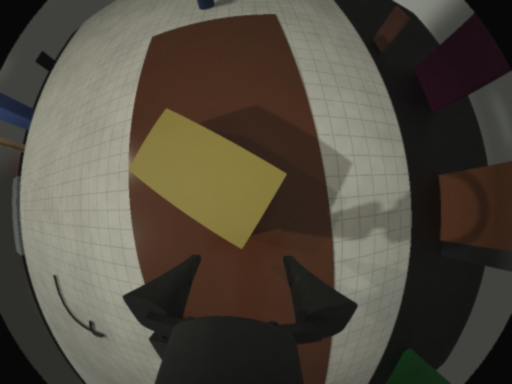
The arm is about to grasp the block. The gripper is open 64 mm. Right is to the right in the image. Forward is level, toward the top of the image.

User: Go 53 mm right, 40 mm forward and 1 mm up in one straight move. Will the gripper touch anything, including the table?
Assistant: Yes
